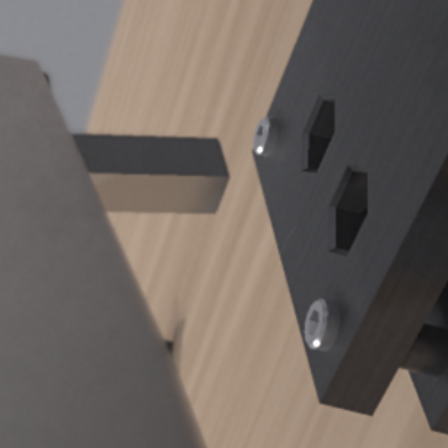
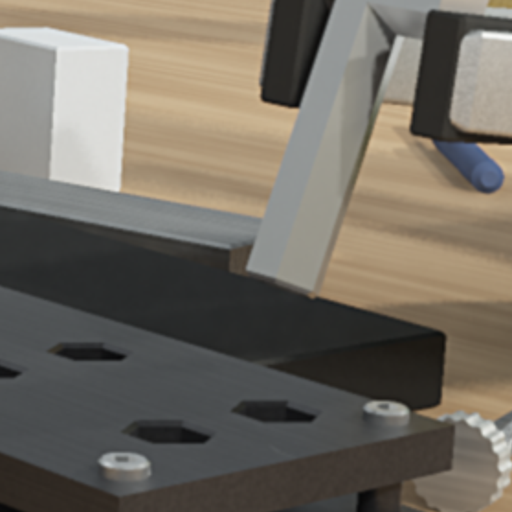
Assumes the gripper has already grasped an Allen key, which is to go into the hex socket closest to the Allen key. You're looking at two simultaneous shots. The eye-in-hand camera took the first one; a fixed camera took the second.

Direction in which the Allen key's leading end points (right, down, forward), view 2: [-0.32, 0.94, -0.11]
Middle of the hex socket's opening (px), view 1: (347, 209)

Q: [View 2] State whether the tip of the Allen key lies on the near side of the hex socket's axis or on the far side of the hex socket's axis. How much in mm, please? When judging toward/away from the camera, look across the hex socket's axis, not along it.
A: 0.5 mm to the near side

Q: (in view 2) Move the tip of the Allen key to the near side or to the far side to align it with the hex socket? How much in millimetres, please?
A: 0.5 mm to the far side
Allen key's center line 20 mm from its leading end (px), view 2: (337, 115)

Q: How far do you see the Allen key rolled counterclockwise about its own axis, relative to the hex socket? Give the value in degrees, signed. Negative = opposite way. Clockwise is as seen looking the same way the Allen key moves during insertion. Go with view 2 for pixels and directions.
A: 2

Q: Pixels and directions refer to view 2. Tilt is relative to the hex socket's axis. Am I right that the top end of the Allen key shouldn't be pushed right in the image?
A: Yes
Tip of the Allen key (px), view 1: (209, 175)
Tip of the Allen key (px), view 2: (280, 287)
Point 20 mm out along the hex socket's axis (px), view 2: (289, 234)

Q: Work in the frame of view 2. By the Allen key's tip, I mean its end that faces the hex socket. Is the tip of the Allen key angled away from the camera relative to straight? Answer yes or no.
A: no
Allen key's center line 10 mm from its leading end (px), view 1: (120, 172)
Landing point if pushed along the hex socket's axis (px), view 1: (346, 205)
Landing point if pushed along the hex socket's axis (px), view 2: (272, 412)
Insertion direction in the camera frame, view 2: [-0.07, 0.99, 0.15]
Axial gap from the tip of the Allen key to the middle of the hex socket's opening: 14.1 mm
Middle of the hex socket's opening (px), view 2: (276, 411)
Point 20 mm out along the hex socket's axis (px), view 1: (152, 165)

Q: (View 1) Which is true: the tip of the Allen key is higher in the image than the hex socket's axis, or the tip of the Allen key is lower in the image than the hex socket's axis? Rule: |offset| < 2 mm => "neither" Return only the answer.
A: neither

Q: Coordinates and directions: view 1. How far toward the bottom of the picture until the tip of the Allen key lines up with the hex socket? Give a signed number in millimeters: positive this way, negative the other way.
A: 0.4
